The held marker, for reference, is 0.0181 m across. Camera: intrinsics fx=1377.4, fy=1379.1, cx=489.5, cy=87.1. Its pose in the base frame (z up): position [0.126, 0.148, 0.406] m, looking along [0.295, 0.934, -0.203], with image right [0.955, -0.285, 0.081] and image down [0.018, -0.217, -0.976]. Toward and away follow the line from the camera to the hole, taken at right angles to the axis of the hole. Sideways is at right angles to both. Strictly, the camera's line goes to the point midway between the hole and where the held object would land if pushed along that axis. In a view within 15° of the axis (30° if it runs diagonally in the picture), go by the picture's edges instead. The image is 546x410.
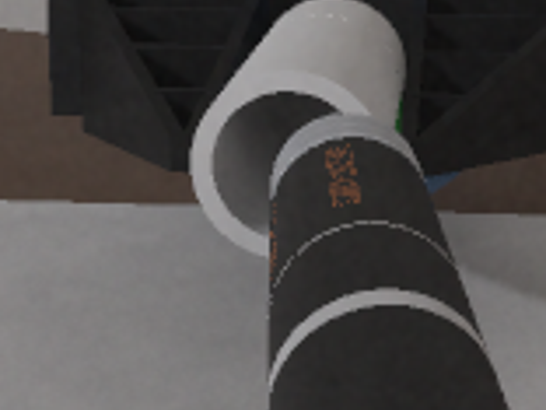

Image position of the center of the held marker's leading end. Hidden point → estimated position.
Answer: [346, 183]
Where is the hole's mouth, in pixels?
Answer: [289, 166]
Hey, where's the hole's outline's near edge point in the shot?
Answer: [314, 96]
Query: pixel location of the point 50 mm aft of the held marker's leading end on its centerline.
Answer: [373, 342]
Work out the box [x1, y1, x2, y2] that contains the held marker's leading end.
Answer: [280, 119, 411, 245]
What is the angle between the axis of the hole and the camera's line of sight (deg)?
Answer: 17°
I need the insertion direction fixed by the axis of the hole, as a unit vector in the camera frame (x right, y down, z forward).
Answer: [-0.02, -0.21, 0.98]
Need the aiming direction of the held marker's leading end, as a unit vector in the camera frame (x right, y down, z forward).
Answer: [-0.15, -0.21, 0.97]
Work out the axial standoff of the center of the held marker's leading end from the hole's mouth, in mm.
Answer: 6.0 mm
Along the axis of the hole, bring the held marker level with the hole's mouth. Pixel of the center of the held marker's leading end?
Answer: [350, 170]
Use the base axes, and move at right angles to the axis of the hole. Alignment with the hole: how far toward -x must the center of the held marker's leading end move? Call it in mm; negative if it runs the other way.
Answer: 7.4
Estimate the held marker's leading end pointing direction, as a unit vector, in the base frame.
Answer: [0.14, 0.99, 0.00]
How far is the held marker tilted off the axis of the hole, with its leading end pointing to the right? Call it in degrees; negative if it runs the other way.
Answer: -7
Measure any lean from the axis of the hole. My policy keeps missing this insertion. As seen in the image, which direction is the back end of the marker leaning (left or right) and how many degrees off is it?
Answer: Right, 7 degrees
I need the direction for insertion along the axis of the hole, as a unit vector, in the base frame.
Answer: [0.26, 0.96, 0.00]
